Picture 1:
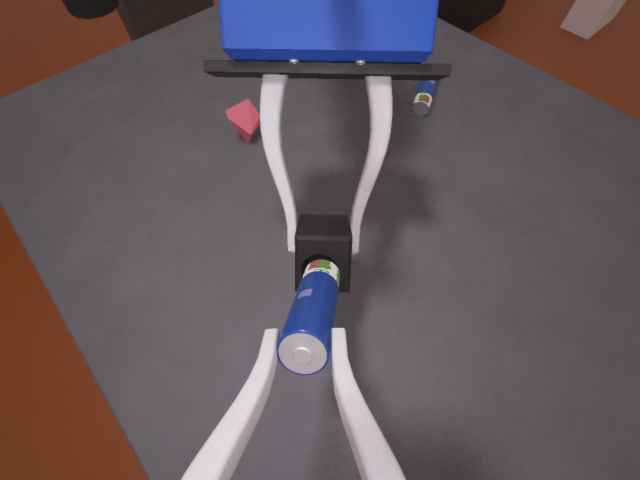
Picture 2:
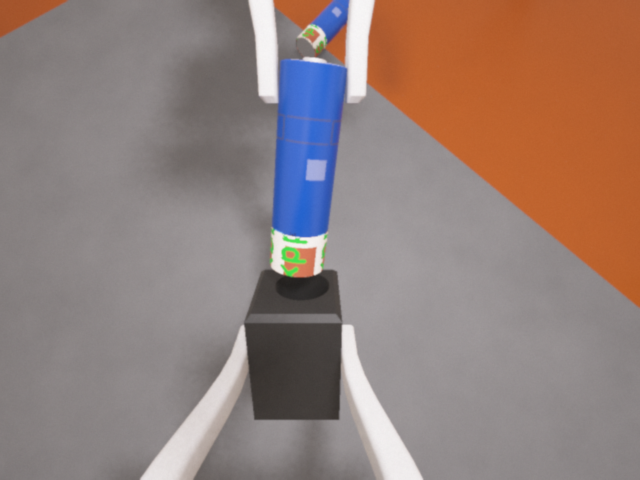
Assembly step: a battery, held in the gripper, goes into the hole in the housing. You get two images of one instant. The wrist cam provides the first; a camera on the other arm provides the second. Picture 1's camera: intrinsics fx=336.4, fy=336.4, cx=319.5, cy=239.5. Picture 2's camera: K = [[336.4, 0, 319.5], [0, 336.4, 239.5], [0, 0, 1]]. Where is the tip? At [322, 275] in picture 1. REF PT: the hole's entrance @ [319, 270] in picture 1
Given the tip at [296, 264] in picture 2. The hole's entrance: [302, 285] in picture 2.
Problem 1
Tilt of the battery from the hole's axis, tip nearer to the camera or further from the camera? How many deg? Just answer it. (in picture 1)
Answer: 0 deg

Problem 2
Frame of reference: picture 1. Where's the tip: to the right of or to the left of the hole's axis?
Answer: Right

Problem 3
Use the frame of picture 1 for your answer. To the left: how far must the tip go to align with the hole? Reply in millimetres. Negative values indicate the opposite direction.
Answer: 1.8

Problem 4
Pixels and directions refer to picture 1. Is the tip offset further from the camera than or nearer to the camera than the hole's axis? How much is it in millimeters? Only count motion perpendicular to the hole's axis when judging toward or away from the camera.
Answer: Nearer, 1.7 mm

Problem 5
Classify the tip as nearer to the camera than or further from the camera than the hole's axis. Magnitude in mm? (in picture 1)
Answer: Nearer, 1.7 mm

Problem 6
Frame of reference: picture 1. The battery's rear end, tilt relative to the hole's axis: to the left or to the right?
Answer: Left

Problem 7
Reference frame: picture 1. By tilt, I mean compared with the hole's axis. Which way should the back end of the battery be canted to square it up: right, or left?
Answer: It should be canted right.
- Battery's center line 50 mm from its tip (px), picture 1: [309, 324]
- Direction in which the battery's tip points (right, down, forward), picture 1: [0.12, -0.33, 0.94]
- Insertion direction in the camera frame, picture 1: [0.01, -0.34, 0.94]
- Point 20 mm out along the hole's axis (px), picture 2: [301, 240]
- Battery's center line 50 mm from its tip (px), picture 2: [308, 131]
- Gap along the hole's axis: 10.4 mm
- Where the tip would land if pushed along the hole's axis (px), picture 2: [297, 287]
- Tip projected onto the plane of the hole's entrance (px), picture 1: [322, 268]
